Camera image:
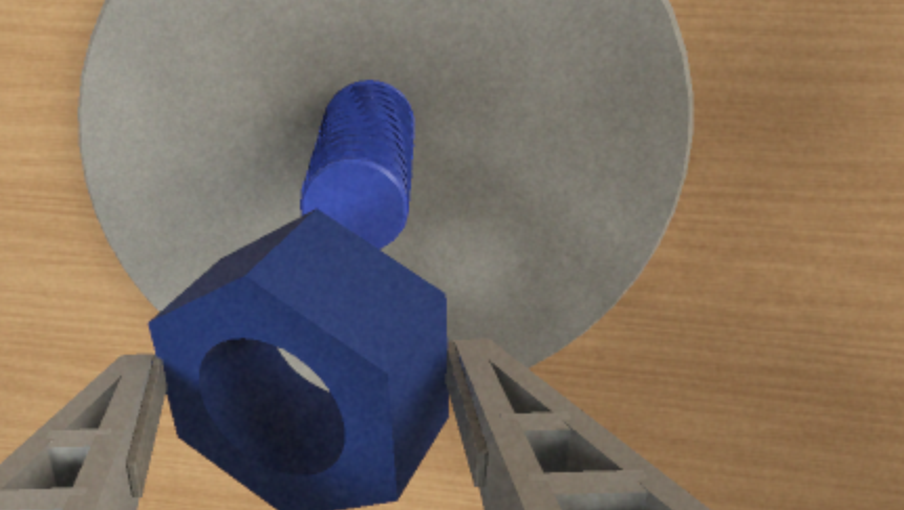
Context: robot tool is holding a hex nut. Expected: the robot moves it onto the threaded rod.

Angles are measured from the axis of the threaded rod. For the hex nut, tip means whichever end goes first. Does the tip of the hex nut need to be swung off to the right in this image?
No.

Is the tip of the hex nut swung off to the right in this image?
Yes.

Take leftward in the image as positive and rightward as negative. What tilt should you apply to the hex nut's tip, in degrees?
21°

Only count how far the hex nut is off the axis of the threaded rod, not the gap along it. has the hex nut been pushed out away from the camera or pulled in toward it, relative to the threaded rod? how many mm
pulled in toward the camera, 6.8 mm

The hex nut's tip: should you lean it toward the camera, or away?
away

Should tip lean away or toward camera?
away

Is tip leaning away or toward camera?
toward
